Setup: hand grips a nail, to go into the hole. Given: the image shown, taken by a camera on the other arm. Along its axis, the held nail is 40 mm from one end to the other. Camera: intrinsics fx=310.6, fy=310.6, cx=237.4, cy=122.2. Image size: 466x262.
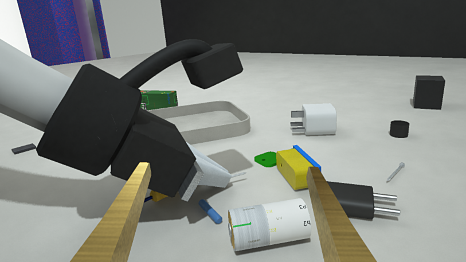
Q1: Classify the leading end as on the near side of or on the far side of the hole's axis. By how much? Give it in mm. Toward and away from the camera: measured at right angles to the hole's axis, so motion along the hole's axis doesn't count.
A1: Hard to tell from this view: probably between 4.0 mm to the near side and 10.0 mm to the far side. I'd look again from closer, or from another side.
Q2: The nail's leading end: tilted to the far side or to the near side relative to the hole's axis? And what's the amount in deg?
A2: Can't tell exactly from this view: probably between 34° to the near side and 14° to the far side. I'd look again from closer, or from another side.
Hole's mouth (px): (281, 165)
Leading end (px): (246, 172)
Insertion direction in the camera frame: [0.97, -0.13, 0.19]
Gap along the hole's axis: 33.2 mm
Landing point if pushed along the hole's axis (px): (281, 167)
